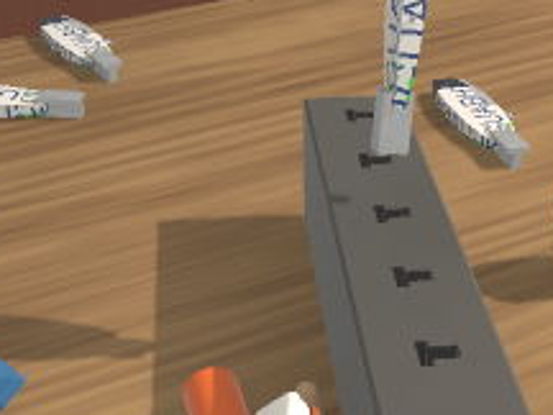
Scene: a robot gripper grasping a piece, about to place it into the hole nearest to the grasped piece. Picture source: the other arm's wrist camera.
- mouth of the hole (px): (392, 212)
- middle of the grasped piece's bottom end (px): (390, 152)
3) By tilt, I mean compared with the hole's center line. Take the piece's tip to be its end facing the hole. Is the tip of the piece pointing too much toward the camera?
Yes
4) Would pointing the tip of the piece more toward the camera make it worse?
Yes
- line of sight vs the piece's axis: 78.9°
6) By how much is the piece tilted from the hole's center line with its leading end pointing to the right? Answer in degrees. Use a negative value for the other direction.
-3.8
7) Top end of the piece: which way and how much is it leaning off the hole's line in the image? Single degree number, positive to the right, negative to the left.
3.8°
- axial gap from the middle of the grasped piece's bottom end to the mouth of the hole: 11 mm
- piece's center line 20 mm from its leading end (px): (399, 62)
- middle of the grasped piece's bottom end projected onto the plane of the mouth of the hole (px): (389, 197)
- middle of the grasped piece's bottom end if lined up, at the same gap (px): (394, 166)
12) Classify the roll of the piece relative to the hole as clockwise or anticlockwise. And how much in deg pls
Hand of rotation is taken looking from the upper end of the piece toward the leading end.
Hard to tell from this view: somewhere between 12.0° clockwise and 24.0° anticlockwise. A closer look or another angle would help.
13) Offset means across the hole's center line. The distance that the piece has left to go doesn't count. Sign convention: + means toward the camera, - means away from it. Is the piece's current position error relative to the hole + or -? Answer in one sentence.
The error is -.
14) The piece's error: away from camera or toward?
Away from the camera.
